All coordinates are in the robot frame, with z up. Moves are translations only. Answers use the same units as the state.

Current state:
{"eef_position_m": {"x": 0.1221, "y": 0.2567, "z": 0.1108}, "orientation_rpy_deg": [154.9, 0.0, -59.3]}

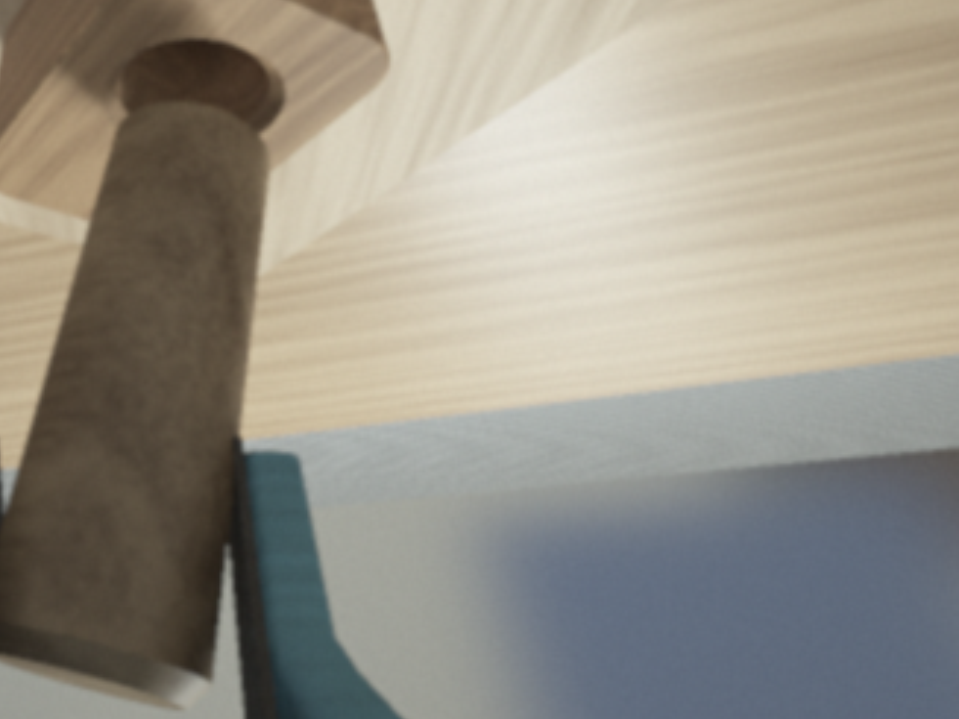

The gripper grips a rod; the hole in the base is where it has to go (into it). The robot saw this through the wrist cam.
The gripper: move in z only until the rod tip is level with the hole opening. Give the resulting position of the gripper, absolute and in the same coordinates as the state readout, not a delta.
{"x": 0.1221, "y": 0.2567, "z": 0.1053}
